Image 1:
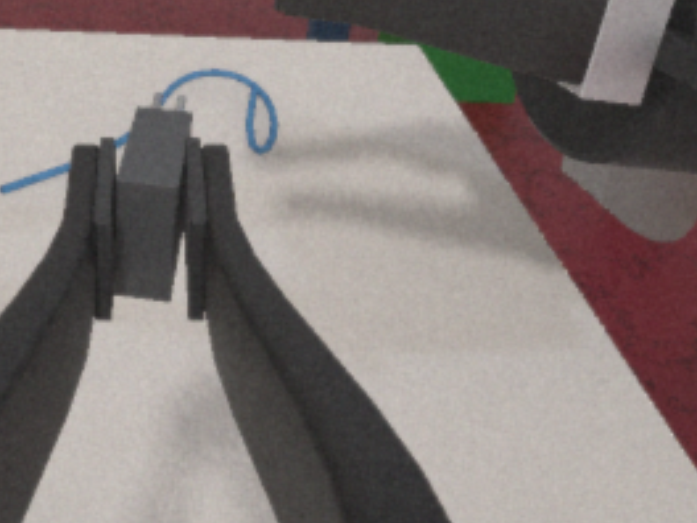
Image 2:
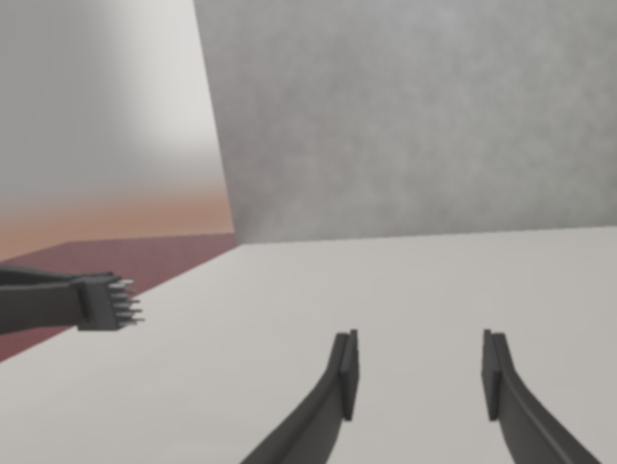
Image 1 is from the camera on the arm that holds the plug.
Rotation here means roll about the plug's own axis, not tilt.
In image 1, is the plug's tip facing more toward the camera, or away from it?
Away

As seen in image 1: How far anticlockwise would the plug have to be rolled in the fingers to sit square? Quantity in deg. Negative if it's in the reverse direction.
3

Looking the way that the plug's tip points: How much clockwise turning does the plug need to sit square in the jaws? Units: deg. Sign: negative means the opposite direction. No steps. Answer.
-3
